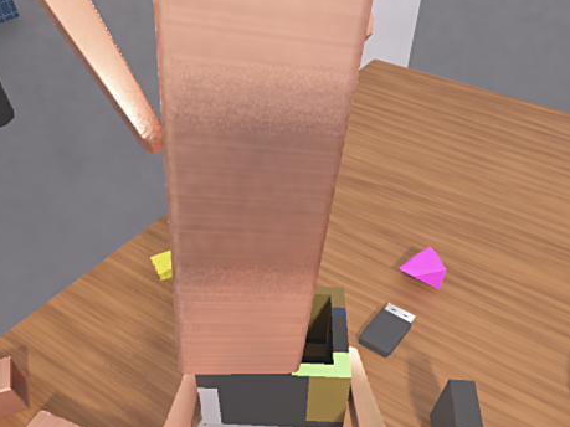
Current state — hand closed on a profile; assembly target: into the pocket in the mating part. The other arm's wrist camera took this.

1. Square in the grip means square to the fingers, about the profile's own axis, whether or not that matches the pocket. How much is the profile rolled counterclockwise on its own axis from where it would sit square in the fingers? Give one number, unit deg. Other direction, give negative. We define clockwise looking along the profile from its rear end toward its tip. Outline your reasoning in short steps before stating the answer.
Across its tip, its midline runs from (180, 333) to (292, 333)
Square in the fingers, that would run from (184, 349) to (284, 319)
So it's rolled about 25° clockwise
Final answer: -25
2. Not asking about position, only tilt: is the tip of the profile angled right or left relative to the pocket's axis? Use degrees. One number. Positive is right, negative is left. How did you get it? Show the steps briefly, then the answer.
Tip at (237, 333)
50 mm back along its center line: (249, 134)
If it were straight, that would be at (222, 131)
The difference has a component of 26.8 px right
At about 5.28 px/mm, that's 26.8 / 5.28 = 5.1 mm
Its rear end leans asin(5.1 / 50) = 6° that way, so its tip points left
Final answer: -6
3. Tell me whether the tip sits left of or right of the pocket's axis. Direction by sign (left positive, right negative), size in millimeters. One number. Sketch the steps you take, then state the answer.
Tip at (237, 333), pocket at (277, 324)
Gap along the axis ≈ 2.0 mm
Pushed straight in, it lands at (238, 339)
Its miss has a component of 39.8 px left
Scale that way ≈ 3.63 px/mm
Offset = 39.8 / 3.63 = 11.0 mm
Final answer: 11.0
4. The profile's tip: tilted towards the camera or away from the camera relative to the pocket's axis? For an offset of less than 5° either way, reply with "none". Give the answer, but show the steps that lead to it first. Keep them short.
If it were straight, the profile would be seen about 50° from end-on
It's seen about 49° from end-on
Its rear end leans 50 - 49 = 1° towards the camera, so its tip points away from the camera
Final answer: none
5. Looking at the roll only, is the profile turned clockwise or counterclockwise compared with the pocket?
Counterclockwise
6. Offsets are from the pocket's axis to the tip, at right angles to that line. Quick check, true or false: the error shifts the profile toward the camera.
True
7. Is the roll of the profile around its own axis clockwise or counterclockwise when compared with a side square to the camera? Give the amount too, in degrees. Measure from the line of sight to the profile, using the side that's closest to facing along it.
Counterclockwise, 5°
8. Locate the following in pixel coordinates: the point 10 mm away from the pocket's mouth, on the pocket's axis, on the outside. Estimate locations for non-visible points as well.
(277, 295)
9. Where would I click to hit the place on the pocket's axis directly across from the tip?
(277, 319)
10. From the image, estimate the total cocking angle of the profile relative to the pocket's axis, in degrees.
6°
